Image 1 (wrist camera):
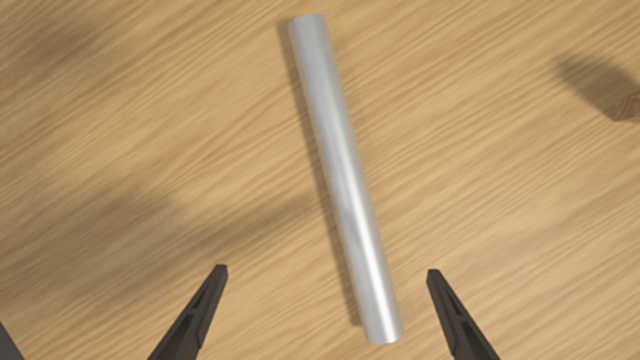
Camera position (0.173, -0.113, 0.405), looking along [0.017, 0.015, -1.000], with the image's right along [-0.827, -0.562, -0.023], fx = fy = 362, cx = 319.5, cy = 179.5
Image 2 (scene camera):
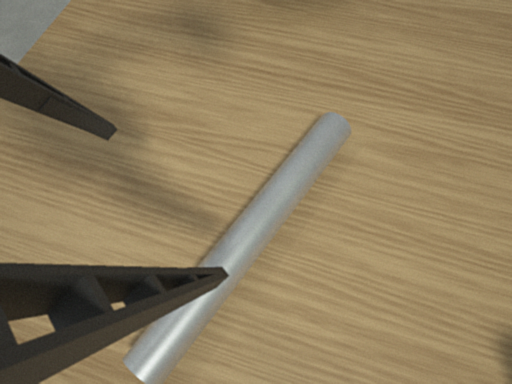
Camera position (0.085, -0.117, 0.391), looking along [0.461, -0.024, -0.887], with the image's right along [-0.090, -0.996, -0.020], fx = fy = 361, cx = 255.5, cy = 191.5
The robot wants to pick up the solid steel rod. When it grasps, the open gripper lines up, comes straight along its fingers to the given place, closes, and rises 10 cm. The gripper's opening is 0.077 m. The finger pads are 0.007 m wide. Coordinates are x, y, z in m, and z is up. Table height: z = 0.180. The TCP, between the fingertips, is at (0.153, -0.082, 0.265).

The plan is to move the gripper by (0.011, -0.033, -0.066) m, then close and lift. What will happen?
It slips out of the fingers as they lift.

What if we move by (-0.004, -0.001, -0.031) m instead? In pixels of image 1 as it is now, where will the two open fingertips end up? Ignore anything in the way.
(253, 256) and (417, 259)

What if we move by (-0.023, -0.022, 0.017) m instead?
(305, 268) and (533, 274)

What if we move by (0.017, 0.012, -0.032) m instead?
(203, 253) and (363, 256)

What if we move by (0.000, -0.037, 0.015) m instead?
(275, 193) and (499, 197)
